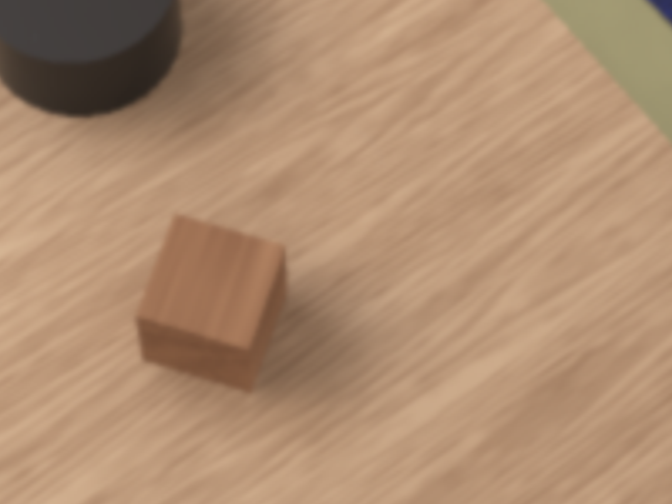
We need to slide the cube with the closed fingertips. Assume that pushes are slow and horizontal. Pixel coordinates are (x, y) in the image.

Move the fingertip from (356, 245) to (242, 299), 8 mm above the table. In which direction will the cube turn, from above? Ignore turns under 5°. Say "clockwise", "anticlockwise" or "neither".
neither
